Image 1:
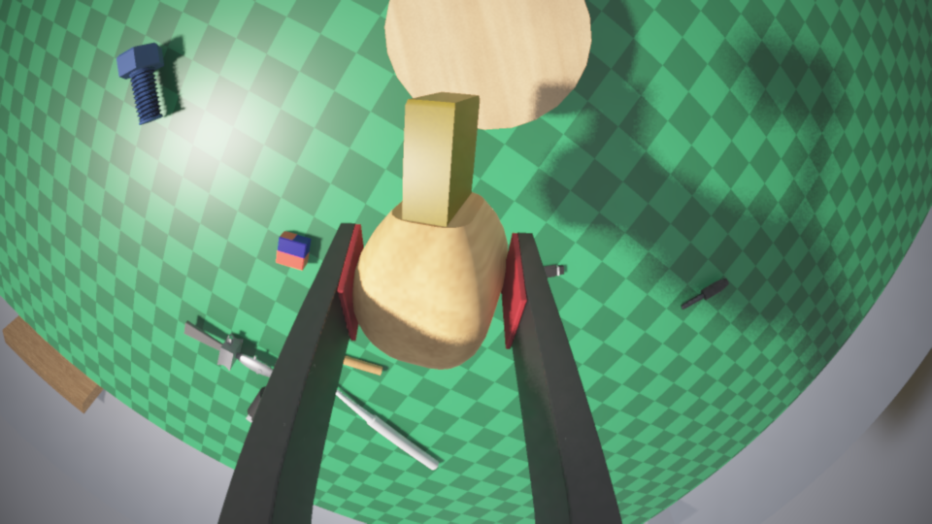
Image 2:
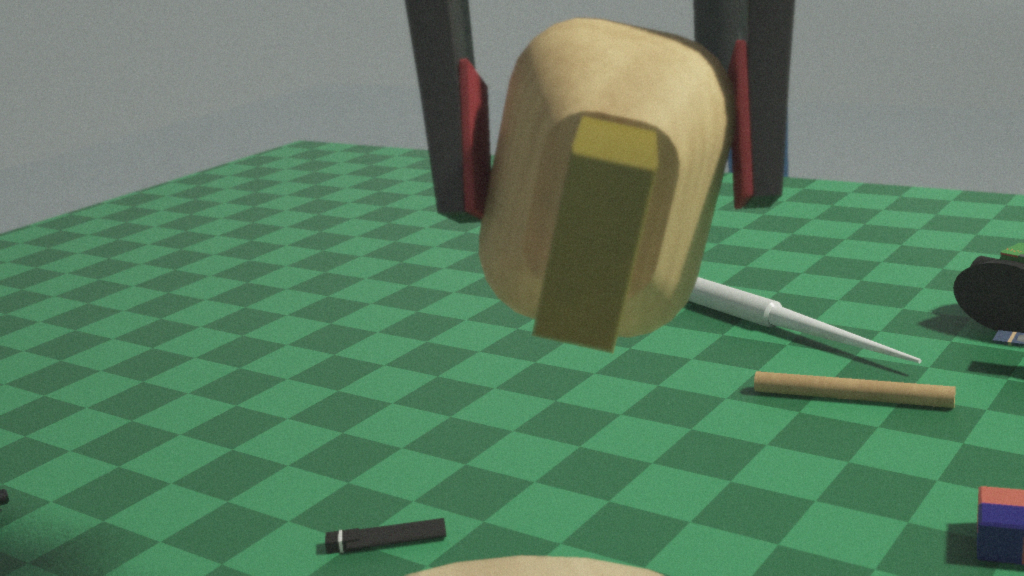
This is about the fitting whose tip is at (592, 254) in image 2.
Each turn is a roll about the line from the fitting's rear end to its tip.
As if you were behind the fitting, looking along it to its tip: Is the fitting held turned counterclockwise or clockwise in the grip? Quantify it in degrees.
counterclockwise, 16°
